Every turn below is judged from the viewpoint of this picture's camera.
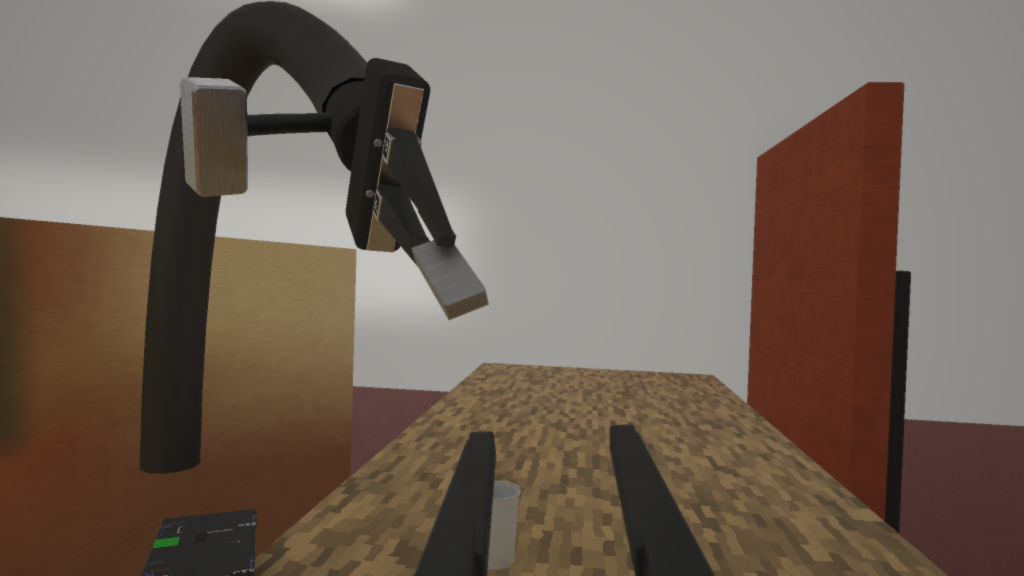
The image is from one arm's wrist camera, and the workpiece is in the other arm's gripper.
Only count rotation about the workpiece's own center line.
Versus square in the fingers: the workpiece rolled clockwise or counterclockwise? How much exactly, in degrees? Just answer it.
26° counterclockwise
